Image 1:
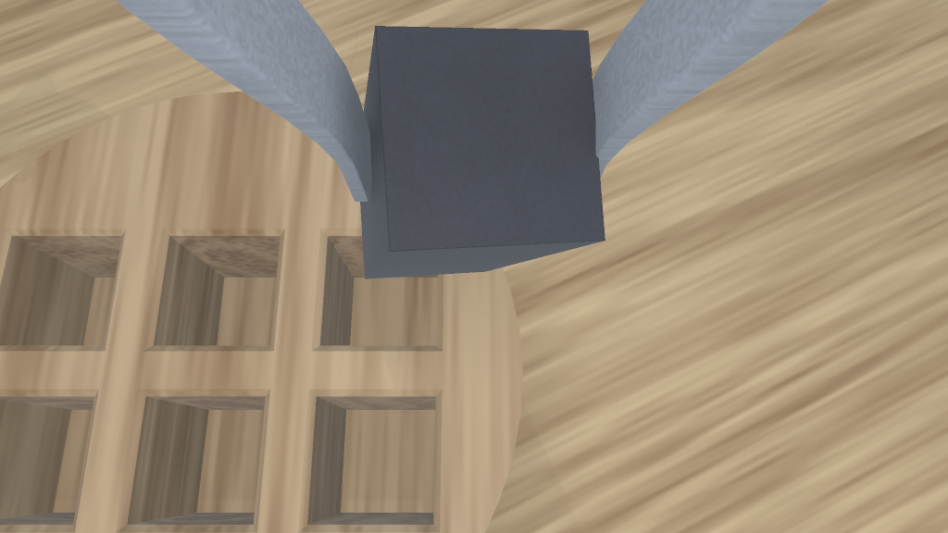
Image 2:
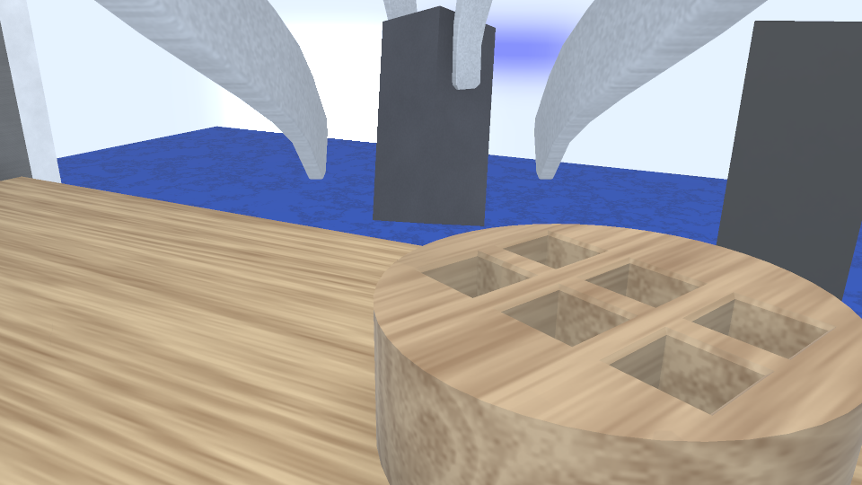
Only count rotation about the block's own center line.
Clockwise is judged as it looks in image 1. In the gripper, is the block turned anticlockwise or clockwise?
Anticlockwise

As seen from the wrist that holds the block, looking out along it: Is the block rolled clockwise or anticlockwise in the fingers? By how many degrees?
4 degrees anticlockwise

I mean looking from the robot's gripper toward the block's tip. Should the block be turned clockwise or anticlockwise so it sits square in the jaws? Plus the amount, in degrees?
4 degrees clockwise
